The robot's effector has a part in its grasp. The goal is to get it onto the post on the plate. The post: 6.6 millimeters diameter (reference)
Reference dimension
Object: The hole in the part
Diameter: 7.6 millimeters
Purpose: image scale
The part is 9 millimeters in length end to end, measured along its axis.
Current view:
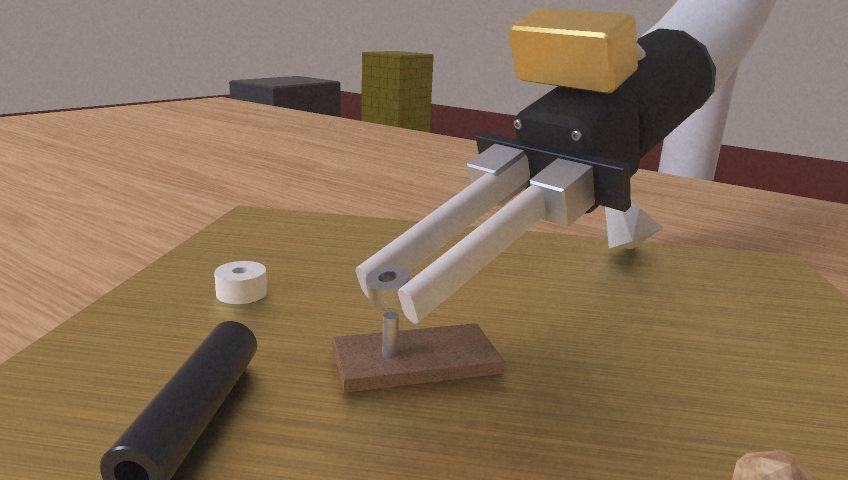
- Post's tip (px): (391, 315)
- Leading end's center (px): (391, 295)
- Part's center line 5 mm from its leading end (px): (389, 285)
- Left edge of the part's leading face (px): (369, 298)
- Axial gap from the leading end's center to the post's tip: 9.6 mm
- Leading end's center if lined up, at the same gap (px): (391, 294)
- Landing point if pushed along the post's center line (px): (390, 316)

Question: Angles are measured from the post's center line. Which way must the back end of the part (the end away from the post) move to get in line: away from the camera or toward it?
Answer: Away from the camera

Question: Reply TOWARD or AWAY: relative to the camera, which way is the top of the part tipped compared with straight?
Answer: TOWARD
